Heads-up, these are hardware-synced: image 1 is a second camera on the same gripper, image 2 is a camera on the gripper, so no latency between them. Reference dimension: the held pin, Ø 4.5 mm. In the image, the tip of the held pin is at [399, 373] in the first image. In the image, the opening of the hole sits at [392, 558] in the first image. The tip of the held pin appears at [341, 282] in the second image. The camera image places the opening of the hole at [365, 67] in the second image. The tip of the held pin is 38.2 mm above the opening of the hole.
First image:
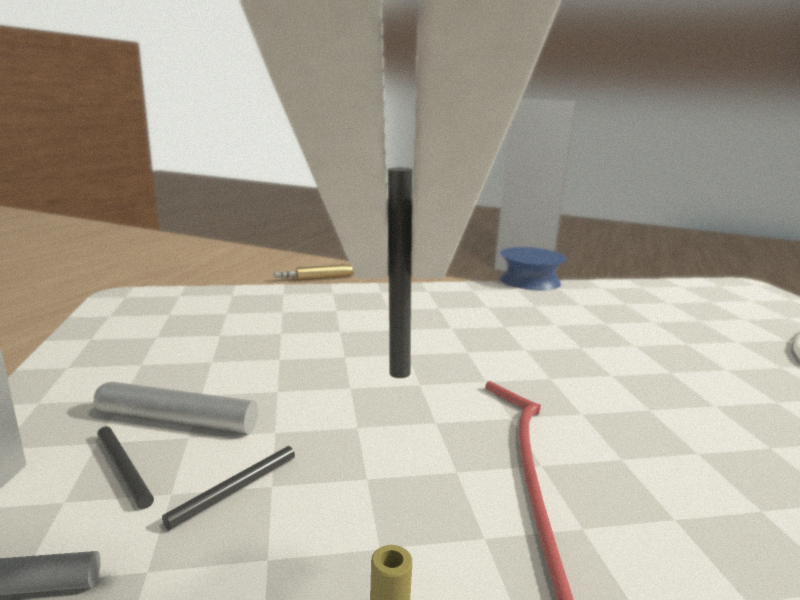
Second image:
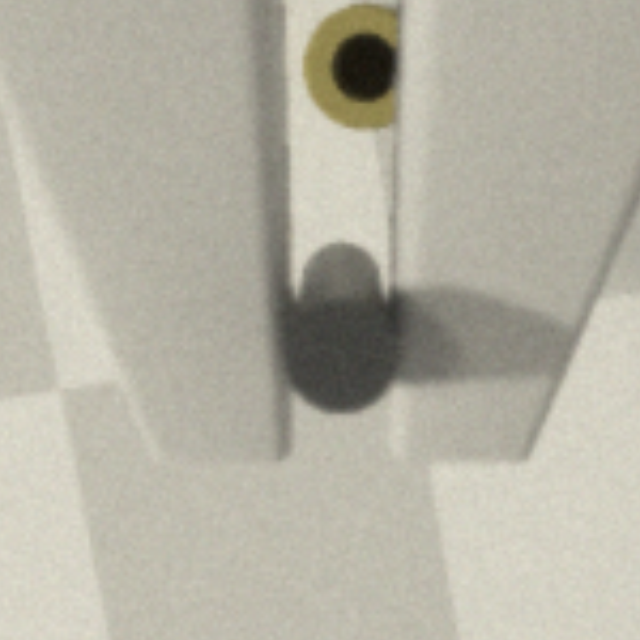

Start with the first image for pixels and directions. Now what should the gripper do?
Swing the held pin's rear end 2 degrees right, pivoting on its tip. Move the held pin 11.3 mm towards the camera. Then guide it straight in.
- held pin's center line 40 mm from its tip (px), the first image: [399, 179]
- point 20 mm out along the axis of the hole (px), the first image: [395, 480]
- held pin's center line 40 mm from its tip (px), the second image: [341, 352]
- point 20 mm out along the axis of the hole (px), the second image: [355, 70]
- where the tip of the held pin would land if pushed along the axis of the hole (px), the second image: [363, 229]
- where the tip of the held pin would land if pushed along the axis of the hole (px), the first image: [393, 520]
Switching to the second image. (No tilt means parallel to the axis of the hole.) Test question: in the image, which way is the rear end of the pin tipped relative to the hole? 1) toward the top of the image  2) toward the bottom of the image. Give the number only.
1
